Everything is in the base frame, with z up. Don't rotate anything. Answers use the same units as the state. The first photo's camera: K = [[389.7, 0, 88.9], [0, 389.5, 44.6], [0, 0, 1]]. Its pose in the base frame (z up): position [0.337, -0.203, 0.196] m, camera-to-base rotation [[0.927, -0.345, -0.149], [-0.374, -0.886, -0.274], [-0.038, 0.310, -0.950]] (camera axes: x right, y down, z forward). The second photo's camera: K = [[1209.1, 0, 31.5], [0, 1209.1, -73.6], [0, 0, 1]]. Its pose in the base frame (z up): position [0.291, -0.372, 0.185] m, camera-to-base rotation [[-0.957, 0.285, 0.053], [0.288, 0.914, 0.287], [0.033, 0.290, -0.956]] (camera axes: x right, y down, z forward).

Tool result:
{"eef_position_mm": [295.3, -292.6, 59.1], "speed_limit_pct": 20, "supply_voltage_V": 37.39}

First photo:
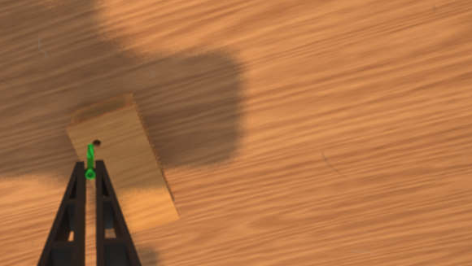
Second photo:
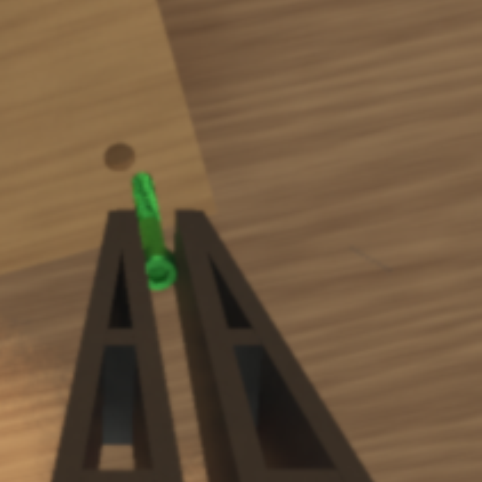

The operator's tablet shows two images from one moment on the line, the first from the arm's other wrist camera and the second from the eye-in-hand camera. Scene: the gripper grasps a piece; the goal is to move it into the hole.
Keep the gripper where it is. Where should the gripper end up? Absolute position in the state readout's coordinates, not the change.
[295.3, -292.6, 59.1]

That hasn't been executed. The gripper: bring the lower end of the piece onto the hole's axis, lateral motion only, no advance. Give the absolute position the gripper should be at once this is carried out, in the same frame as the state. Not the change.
[297.4, -294.7, 59.1]
